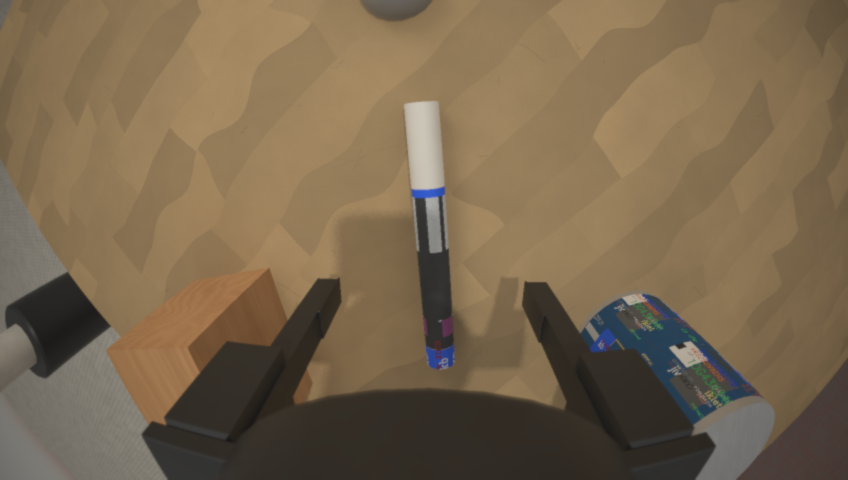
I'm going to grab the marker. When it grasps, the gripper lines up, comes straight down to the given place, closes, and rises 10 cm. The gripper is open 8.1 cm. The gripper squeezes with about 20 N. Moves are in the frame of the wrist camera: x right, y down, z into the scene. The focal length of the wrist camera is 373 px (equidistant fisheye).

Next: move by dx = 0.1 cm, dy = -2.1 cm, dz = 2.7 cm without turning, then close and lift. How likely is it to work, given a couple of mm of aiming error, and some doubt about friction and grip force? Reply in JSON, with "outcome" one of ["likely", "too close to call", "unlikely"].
{"outcome": "likely"}

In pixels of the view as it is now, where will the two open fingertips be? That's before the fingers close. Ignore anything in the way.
(352, 242) and (511, 244)

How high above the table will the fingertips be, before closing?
0.6 cm
